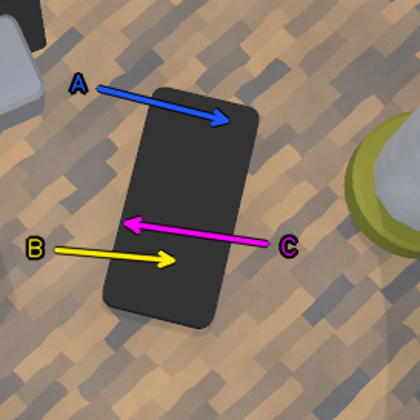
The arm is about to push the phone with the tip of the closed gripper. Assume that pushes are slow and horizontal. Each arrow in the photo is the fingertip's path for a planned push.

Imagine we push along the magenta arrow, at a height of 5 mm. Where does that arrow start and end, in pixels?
From (266, 243) to (126, 223)

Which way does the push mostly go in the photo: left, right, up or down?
left

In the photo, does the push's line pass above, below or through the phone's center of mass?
Below it

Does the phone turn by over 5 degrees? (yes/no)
yes
